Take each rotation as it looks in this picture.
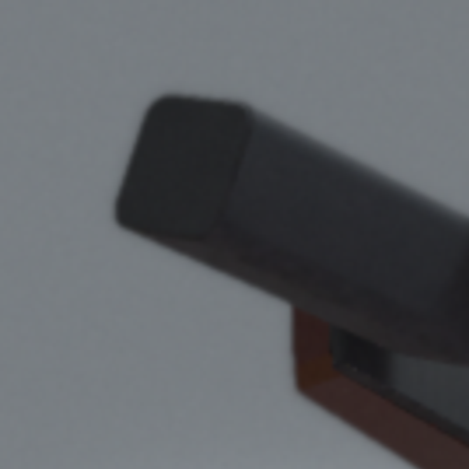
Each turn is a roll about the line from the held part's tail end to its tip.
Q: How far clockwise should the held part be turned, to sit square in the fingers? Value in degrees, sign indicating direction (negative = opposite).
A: -28
